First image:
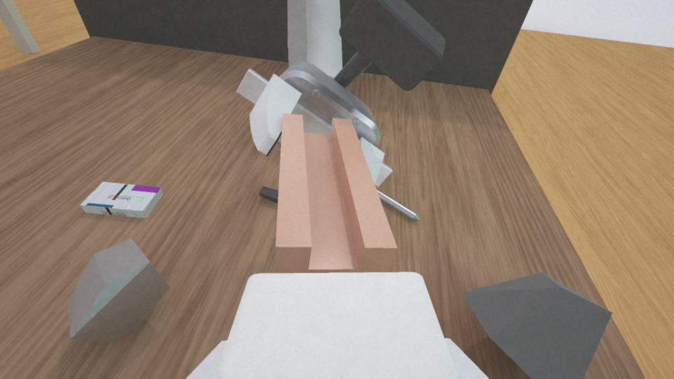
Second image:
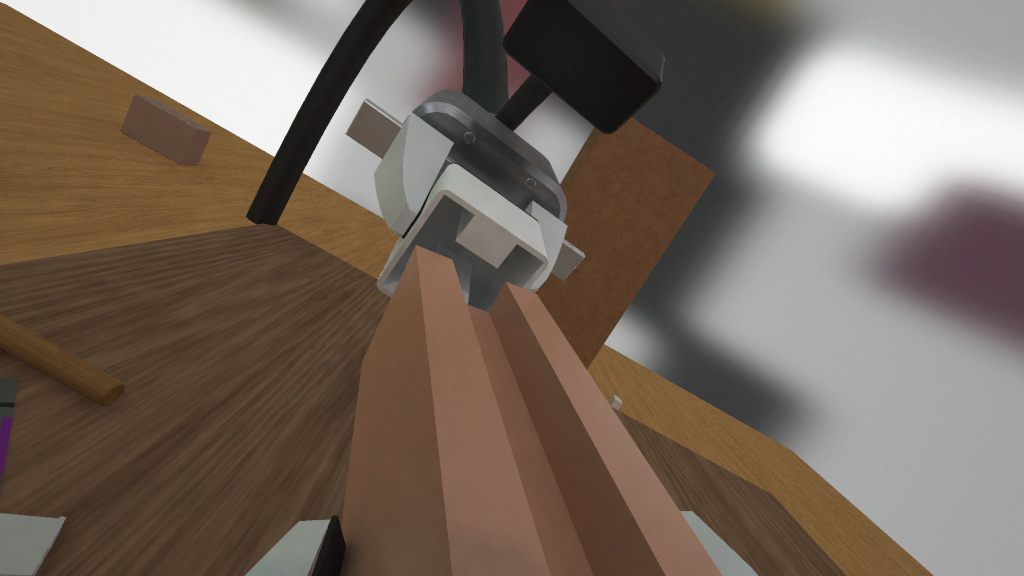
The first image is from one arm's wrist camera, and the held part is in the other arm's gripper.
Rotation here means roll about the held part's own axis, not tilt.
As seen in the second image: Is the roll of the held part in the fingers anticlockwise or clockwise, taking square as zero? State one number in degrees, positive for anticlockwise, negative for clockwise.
-28

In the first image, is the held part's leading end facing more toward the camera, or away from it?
Toward

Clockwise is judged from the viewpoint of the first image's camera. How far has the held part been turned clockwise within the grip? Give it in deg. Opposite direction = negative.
-28

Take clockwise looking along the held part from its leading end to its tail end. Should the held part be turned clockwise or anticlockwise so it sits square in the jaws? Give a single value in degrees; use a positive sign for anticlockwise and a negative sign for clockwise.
-28
